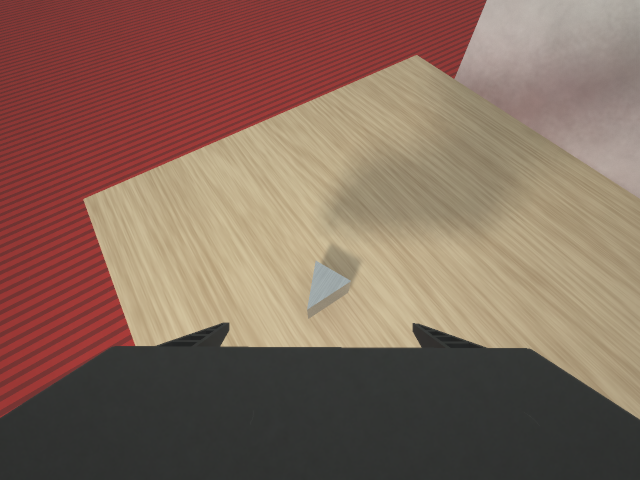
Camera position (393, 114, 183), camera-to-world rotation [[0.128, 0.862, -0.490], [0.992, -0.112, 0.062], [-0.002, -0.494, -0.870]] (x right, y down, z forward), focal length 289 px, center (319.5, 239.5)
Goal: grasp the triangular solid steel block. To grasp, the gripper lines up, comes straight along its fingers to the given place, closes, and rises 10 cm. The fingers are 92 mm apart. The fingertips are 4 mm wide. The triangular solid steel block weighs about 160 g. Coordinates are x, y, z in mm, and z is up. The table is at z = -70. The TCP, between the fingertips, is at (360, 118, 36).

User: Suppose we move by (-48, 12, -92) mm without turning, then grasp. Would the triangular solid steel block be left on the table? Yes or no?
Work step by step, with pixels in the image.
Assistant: Open fingertips: (273, 293) and (380, 294)
Their height above the table: 14 mm
Way in: clear.
The fingers overlap it by 20 mm from their tips.
Width at the pads: 19 mm
Once gripped, the pads press on it about 25° from head-on.
Weight: about 160 g
Center of mass: (324, 289)
The pads can hold that.
Answer: No

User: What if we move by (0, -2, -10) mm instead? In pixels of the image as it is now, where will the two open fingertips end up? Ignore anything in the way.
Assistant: (230, 331) and (403, 332)

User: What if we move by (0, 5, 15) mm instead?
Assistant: (231, 317) and (431, 318)

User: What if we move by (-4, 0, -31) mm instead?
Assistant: (243, 331) and (396, 332)

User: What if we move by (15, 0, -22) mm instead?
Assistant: (239, 363) and (409, 364)

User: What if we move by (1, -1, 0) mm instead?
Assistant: (227, 329) and (411, 329)

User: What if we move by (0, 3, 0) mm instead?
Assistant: (234, 326) and (417, 327)

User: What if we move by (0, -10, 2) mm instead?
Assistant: (208, 327) and (394, 328)

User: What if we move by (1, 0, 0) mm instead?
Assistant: (229, 327) and (412, 328)
